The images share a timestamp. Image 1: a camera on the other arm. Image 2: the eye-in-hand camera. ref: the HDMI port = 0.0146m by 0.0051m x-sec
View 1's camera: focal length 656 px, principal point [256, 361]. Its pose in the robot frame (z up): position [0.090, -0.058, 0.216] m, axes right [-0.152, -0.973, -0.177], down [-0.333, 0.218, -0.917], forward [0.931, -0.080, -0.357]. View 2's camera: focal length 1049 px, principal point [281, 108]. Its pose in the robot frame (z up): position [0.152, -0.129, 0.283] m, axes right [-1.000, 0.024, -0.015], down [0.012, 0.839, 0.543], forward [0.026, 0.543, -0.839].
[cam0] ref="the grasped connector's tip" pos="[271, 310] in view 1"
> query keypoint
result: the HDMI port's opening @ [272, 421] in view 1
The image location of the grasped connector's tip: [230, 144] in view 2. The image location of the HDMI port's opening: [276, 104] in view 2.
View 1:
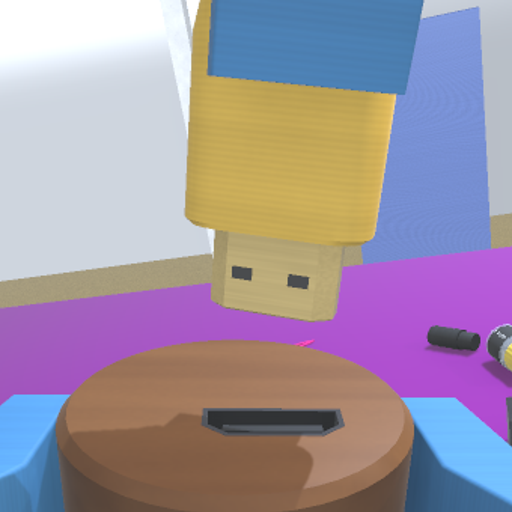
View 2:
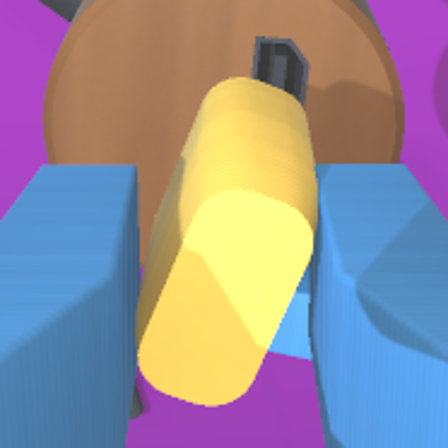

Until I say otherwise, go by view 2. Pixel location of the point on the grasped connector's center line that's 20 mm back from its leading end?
[227, 225]
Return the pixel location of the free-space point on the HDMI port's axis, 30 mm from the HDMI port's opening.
[290, 233]
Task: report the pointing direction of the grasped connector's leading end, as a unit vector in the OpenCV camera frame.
[-0.03, -0.31, 0.95]
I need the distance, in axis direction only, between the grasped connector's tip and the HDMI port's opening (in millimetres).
11
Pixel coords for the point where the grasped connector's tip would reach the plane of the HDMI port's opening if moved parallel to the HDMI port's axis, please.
[230, 103]
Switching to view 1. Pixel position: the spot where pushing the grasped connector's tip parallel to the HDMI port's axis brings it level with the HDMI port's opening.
[268, 400]
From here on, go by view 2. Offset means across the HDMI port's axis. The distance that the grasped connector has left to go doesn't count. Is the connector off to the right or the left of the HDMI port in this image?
The left
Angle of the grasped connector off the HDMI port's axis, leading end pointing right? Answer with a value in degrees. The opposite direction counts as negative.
0
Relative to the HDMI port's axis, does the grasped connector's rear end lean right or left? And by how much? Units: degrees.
0°
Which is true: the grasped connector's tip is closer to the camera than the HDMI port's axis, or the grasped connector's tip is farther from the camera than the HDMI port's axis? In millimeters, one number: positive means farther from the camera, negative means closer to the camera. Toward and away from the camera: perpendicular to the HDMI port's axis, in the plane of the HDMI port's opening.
0
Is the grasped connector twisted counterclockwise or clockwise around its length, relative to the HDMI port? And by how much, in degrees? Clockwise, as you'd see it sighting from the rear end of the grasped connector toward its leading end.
17° clockwise
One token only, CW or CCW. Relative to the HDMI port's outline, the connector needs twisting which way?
CCW
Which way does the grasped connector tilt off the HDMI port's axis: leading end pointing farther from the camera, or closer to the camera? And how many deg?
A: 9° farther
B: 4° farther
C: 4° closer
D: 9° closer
B
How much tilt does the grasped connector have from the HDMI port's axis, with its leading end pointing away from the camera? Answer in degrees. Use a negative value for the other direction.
4
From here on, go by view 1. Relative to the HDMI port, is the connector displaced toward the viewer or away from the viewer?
Away from the viewer
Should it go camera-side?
Yes.
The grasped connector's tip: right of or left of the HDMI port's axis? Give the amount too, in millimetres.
1 mm left
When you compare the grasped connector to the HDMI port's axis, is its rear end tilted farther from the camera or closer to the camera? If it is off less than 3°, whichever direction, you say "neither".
neither
